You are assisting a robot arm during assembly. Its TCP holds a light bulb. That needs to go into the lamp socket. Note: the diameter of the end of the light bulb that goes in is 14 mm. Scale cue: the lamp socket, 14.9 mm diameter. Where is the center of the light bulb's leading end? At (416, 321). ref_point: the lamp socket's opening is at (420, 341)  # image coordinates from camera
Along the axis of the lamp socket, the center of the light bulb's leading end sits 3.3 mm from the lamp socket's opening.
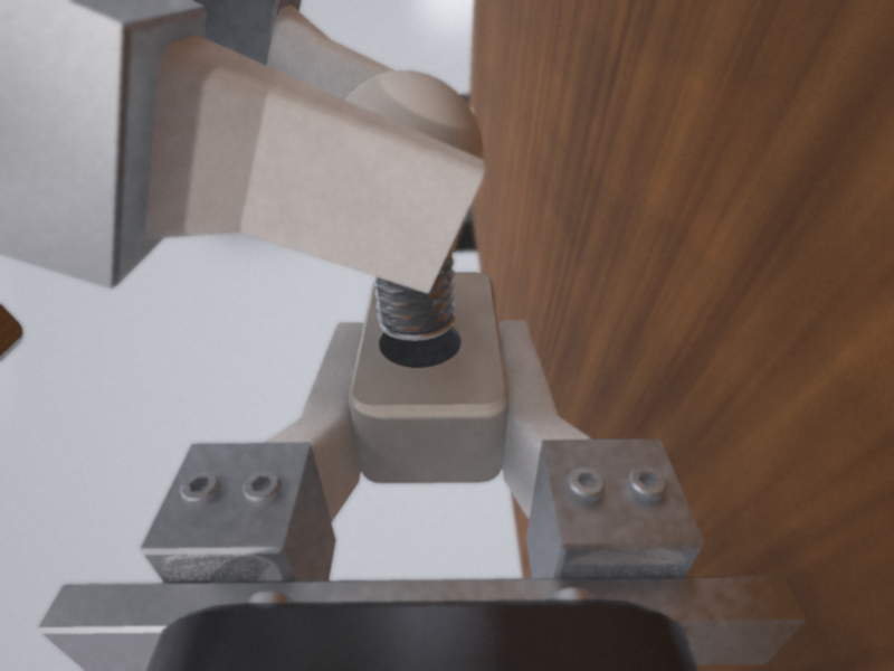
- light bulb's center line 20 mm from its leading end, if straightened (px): (411, 216)
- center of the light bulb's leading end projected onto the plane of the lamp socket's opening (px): (417, 336)

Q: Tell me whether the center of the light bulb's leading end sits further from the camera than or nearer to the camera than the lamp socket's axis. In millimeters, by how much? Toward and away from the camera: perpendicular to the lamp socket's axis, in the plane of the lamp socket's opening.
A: 1.5 mm further

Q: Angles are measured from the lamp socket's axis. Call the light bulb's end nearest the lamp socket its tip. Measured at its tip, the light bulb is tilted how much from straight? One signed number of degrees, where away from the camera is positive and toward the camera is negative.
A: -4°

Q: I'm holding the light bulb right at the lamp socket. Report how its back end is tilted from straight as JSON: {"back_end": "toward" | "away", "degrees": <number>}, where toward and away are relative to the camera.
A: {"back_end": "away", "degrees": 4}

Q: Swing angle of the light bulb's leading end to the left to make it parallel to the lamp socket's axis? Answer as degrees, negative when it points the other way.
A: 0
